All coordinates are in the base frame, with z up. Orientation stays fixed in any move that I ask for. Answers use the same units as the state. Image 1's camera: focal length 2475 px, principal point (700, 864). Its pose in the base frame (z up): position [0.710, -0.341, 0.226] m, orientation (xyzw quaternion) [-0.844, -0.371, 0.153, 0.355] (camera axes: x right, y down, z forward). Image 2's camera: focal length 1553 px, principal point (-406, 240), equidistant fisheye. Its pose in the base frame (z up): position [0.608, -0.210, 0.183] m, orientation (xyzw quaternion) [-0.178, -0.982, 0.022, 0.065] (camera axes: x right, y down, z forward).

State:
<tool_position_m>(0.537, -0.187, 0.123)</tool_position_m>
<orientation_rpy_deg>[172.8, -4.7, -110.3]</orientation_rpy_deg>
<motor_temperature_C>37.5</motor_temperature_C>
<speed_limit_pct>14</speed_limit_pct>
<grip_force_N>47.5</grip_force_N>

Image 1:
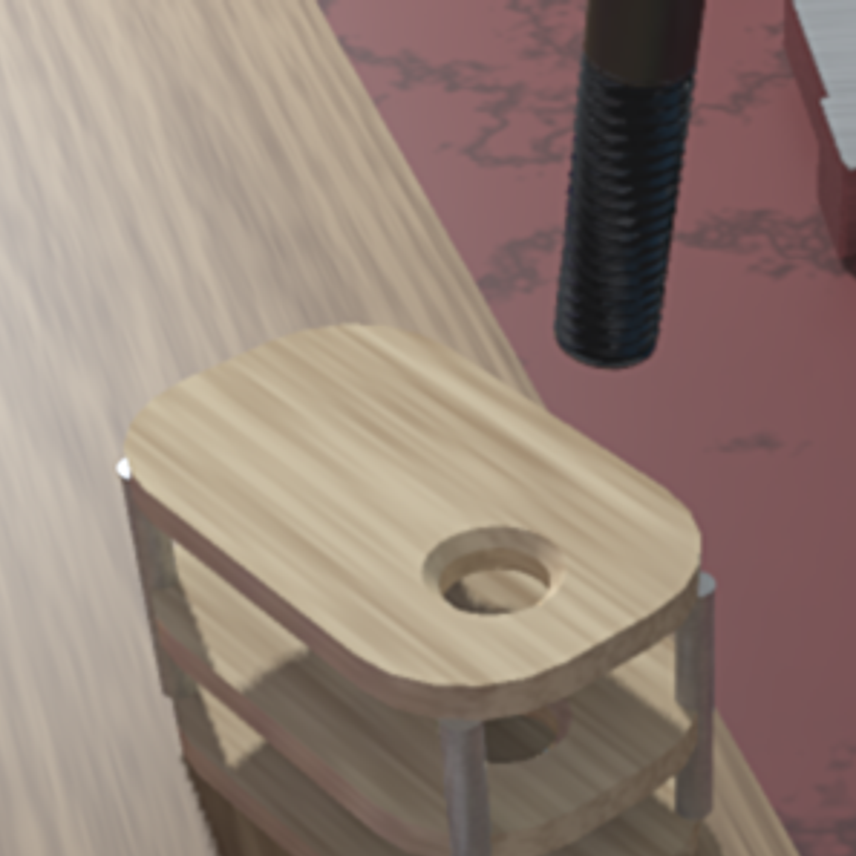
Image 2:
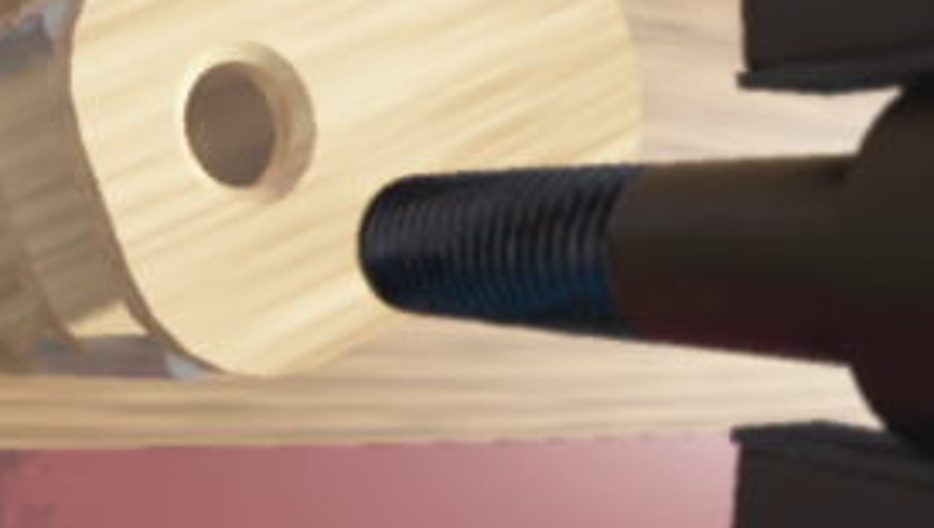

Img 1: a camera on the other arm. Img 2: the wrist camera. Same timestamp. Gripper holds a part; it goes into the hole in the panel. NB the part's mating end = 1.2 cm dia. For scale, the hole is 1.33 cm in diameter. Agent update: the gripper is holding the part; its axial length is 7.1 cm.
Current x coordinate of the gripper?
0.537

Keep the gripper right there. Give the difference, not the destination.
(0.000, 0.000, 0.000)
